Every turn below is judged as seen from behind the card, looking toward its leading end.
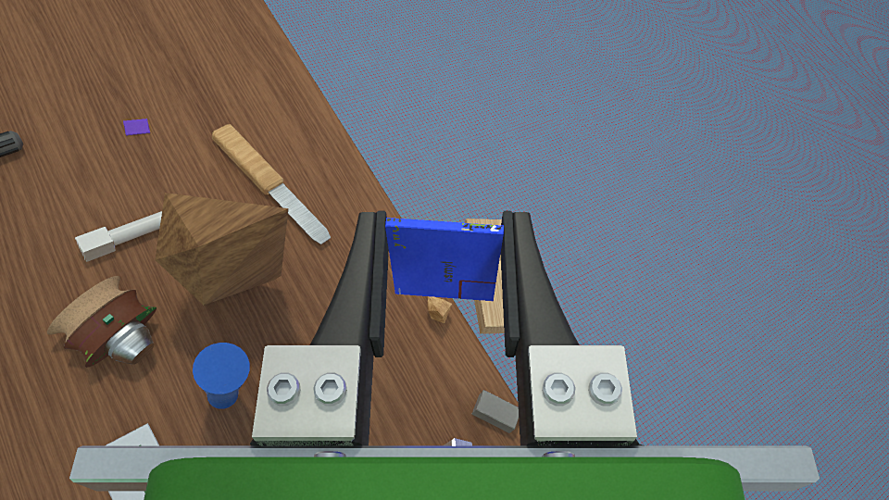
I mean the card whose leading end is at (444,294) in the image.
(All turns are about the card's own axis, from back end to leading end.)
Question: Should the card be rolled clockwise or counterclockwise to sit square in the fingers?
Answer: counterclockwise
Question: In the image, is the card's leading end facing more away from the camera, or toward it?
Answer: away
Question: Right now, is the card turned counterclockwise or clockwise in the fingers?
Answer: clockwise
